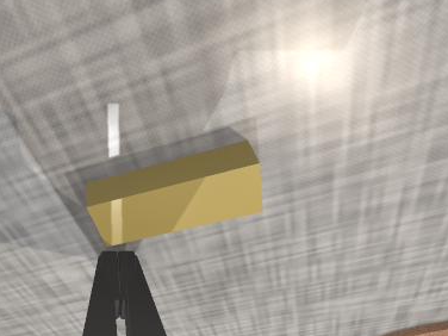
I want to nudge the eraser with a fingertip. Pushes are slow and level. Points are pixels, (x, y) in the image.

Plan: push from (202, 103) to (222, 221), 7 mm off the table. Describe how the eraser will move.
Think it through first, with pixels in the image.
In the image, it goes mostly down.
The center of mass is at (172, 197).
The push's line passes right of the center of mass.
Pushing down, right of the center of mass, turns it clockwise.
Answer: It slides, and turns clockwise by about 60° (seen from above).
